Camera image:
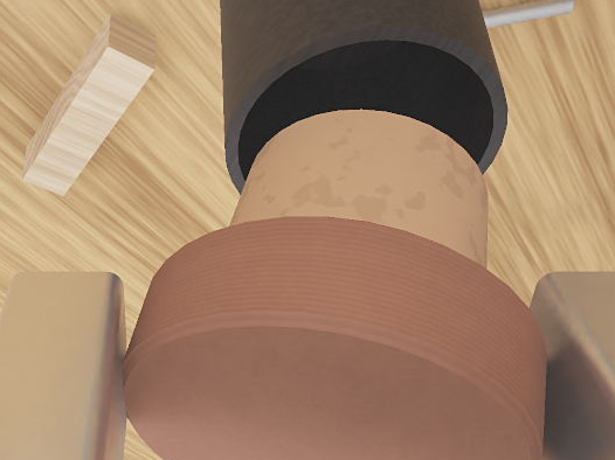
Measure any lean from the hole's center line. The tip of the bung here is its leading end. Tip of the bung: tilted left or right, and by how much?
Right by 14°
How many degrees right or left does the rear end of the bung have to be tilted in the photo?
14° right.
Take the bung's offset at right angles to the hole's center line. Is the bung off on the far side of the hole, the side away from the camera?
Yes
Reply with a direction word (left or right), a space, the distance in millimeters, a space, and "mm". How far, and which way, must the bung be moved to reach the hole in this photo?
right 1 mm
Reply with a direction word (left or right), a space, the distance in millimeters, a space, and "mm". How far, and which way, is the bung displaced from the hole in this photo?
left 1 mm
